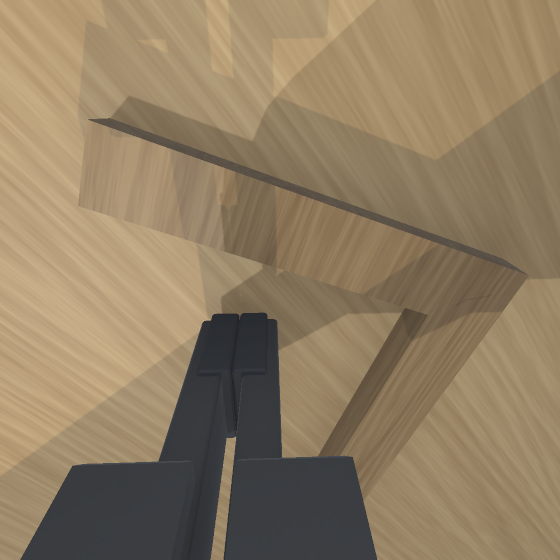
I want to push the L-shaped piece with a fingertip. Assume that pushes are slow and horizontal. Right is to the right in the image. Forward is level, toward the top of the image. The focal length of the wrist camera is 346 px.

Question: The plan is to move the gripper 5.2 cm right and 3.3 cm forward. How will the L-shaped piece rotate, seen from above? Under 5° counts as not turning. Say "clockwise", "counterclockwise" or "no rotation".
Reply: clockwise

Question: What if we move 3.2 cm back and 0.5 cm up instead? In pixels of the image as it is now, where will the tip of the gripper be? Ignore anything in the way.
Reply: (245, 432)

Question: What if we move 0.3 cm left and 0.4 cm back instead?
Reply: (233, 355)

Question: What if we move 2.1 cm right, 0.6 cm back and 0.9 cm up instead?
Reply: (315, 378)

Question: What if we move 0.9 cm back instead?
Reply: (243, 366)

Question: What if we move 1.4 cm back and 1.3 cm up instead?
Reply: (241, 412)
